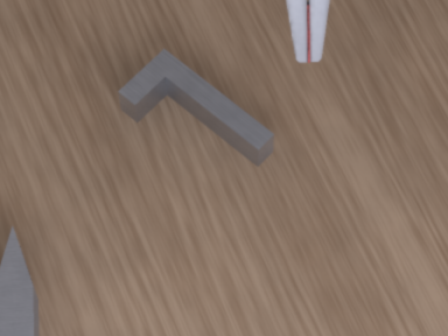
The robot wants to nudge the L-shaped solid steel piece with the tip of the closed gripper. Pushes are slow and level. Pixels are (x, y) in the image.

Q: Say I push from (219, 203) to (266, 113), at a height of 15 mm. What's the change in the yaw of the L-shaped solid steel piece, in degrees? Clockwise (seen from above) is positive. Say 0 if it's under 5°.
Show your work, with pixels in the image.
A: In the image, it goes mostly up.
The center of mass is at (195, 104).
The push's line passes right of the center of mass.
Pushing up, right of the center of mass, turns it counterclockwise.
Answer: -35
